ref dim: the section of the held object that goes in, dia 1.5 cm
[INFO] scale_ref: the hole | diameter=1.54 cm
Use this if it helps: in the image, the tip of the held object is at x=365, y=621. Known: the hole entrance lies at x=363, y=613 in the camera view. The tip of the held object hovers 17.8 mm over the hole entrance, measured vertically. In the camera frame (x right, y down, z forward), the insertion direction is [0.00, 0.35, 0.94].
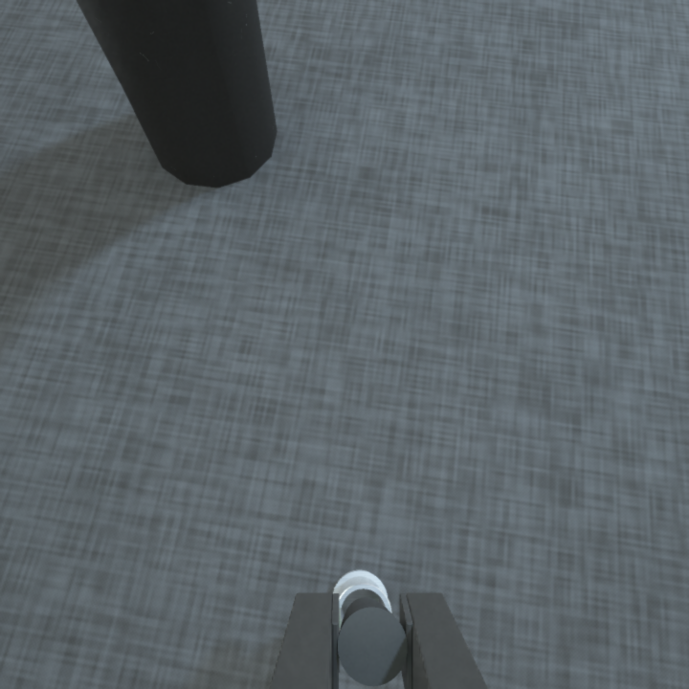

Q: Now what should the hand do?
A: It's lined up and straight, so push it straight in.
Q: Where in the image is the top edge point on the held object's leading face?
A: x=365, y=597
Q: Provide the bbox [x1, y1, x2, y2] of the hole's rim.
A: [340, 588, 386, 639]
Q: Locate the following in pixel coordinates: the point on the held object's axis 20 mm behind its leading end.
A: x=368, y=631
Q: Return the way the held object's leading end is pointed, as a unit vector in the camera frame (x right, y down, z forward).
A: [0.00, 0.35, 0.94]
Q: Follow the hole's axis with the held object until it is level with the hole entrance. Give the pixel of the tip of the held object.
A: x=363, y=614
